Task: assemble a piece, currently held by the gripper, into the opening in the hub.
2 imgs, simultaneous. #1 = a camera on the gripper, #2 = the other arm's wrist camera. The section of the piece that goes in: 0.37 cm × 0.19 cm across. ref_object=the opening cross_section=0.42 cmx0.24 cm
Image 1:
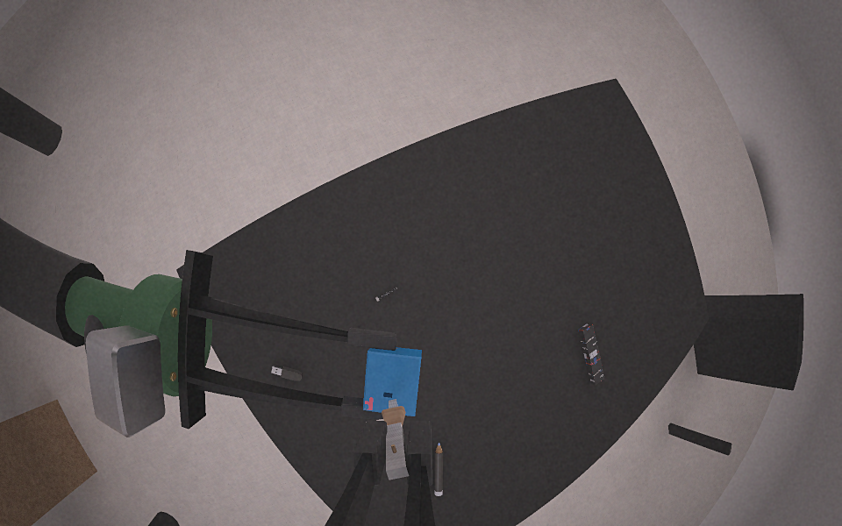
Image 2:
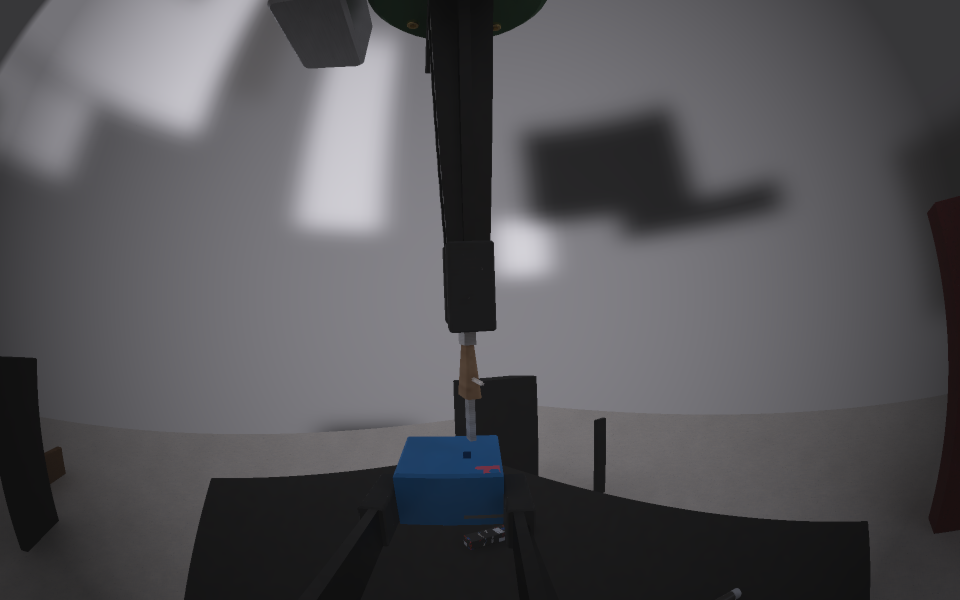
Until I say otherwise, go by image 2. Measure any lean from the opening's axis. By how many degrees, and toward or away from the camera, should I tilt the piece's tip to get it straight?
7 degrees, away from the camera.
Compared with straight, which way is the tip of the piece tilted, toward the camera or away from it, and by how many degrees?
Toward the camera, 7°
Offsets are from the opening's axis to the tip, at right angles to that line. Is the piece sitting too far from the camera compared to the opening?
Yes
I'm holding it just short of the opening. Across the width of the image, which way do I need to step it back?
To the left.
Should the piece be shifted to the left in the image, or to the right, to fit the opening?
It should be shifted to the left.
